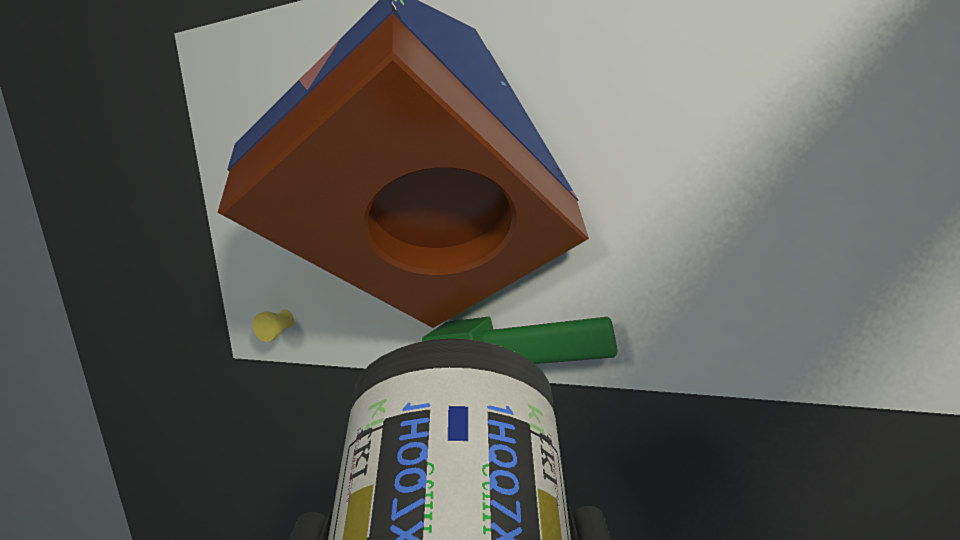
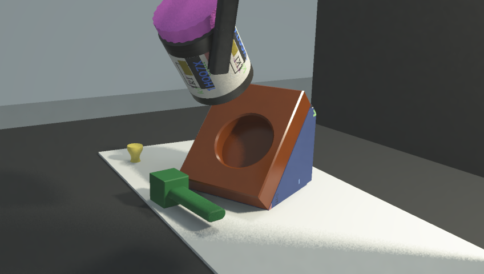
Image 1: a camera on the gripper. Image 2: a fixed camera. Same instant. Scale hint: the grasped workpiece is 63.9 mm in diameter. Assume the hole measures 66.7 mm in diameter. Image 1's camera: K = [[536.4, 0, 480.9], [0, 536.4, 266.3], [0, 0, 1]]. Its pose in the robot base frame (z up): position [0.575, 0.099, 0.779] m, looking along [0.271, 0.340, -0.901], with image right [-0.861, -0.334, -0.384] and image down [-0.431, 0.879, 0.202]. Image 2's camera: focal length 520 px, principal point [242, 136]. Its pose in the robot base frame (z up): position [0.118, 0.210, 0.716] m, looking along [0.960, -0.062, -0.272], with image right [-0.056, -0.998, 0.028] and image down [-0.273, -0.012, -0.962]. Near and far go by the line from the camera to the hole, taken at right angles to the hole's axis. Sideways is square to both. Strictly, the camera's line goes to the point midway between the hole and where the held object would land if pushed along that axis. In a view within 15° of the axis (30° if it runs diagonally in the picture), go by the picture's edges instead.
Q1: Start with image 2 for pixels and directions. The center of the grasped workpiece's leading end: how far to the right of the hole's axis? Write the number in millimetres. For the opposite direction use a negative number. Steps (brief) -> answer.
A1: Leading end at [222, 81], hole at [243, 139]
Gap along the axis ≈ 93.3 mm
Pushed straight in, it lands at [256, 131]
Its miss has a component of 15.3 px to the right
Scale that way ≈ 0.91 px/mm
Offset = 15.3 / 0.91 = 16.8 mm
Answer: 16.8
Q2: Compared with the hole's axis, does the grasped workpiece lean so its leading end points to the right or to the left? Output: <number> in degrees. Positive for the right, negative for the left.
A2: -6
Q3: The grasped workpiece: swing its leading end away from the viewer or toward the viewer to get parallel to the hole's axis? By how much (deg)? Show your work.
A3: Leading end at [222, 81]
50 mm back along its center line: [203, 42]
If it were straight, that would be at [199, 48]
The difference has a component of 3.2 px away from the viewer
At about 0.75 px/mm, that's 3.2 / 0.75 = 4.3 mm
Its back end leans asin(4.3 / 50) = 5° that way, so its leading end points toward the viewer
Answer: away, 5°
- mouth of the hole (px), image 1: [441, 226]
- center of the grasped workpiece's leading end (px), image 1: [453, 395]
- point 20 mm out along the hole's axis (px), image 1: [444, 259]
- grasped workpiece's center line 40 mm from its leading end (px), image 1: [450, 521]
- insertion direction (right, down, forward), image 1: [-0.11, -0.77, 0.63]
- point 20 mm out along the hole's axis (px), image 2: [236, 130]
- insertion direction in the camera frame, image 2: [0.37, 0.50, 0.78]
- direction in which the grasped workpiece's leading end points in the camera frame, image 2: [0.31, 0.61, 0.72]
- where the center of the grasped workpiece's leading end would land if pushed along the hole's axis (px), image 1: [437, 200]
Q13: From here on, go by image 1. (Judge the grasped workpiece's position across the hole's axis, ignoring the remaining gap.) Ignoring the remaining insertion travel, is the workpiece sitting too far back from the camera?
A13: No.
